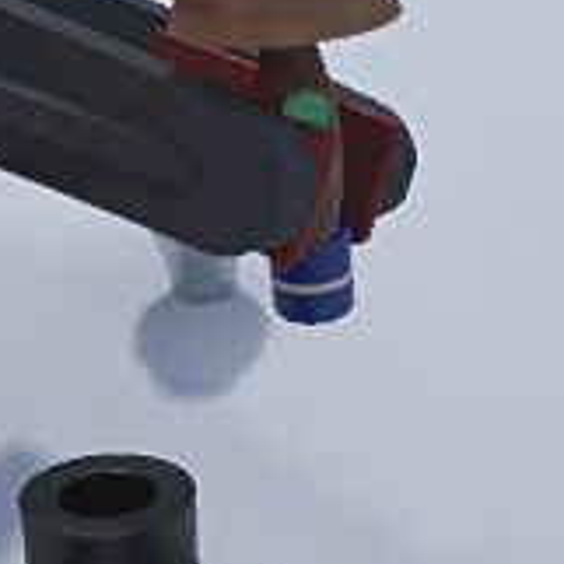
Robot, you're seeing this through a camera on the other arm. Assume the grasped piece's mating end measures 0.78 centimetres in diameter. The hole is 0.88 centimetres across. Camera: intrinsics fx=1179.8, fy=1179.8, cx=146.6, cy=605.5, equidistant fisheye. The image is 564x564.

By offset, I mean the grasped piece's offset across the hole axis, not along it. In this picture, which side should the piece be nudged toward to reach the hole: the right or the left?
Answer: It should be nudged toward the left.

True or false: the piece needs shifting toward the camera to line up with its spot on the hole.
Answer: True

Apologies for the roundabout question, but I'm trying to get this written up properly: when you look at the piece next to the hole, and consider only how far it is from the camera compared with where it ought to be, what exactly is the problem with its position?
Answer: It's too far from the camera

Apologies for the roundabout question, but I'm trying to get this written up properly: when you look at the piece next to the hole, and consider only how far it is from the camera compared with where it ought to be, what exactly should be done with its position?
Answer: Move it closer to the camera

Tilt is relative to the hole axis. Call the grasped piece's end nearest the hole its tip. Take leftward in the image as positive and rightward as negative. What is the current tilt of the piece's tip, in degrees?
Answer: -6°

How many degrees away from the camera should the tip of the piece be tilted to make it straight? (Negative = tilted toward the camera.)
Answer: -9°

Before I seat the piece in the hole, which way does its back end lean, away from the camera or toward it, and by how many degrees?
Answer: Toward the camera, by 9 degrees.
